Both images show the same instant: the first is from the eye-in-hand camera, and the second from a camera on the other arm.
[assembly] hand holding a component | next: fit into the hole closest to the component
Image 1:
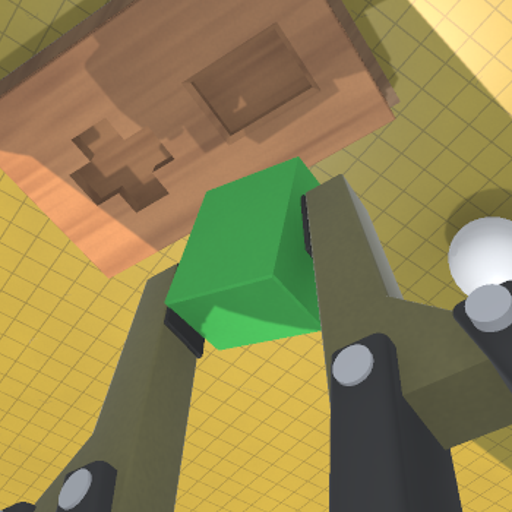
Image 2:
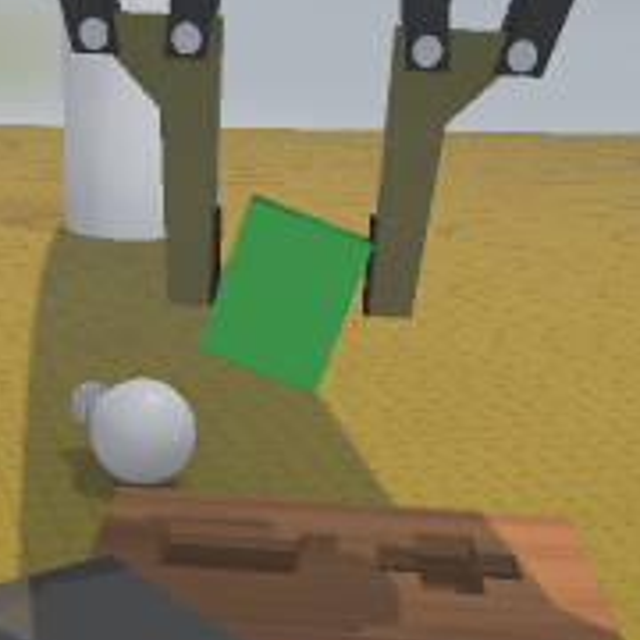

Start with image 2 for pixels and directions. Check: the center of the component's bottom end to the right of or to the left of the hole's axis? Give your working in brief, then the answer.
Leading end at (257, 365), hole at (230, 546)
Gap along the axis ≈ 31.1 mm
Pushed straight in, it lands at (248, 520)
Its miss has a component of 17.1 px to the right
Scale that way ≈ 5.19 px/mm
Offset = 17.1 / 5.19 = 3.3 mm
Answer: Right

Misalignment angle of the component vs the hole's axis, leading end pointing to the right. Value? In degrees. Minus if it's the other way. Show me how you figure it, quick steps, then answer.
Leading end at (257, 365)
20 mm back along its center line: (296, 259)
If it were straight, that would be at (264, 254)
The difference has a component of 32.9 px to the right
At about 5.6 px/mm, that's 32.9 / 5.6 = 5.9 mm
Its tail end leans asin(5.9 / 20) = 17° that way, so its leading end points to the left
Answer: -17

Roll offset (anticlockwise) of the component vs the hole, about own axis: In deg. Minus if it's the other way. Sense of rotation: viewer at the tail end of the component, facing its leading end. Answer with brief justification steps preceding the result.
Across its leading end, its midline runs from (200, 344) to (314, 386)
Matched to the hole, that would run from (200, 344) to (314, 386)
So it's rolled about 0°
Answer: 0

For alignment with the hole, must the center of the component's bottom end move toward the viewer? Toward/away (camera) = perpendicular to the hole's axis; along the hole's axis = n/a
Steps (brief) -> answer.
Image 2: leading end at (257, 365), hole at (230, 546)
Image 1: leading end at (272, 198), hole at (251, 87)
Let g be the gap along the axis, d the offset away from image 2's camera, and s the offset to the right in image 2
s ≈ 3.3 mm
In image 2 it looks 33.7 mm out along the axis: 0.91 g + 0.41 d = 33.7
In image 1 it looks 6.0 mm across the axis (right is positive): 0.65 d - 0.76 s = 6.0
Solving: g = 31.1 mm, d = 13.1 mm
Answer: Yes

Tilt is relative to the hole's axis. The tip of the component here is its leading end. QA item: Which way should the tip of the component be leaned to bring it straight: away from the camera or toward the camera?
The tip should be leaned 6° away from the camera.
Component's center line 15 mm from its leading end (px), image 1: (257, 257)
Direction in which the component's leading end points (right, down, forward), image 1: [0.19, -0.64, 0.74]
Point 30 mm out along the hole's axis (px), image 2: (238, 391)
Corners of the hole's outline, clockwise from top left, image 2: (171, 524), (296, 533), (293, 571), (160, 561)
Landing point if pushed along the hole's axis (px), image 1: (271, 133)

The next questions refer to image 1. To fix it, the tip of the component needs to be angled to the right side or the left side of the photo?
It needs to be angled to the left side.

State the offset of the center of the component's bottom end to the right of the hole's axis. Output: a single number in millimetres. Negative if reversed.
5.3

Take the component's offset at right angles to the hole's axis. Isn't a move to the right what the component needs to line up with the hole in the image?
No
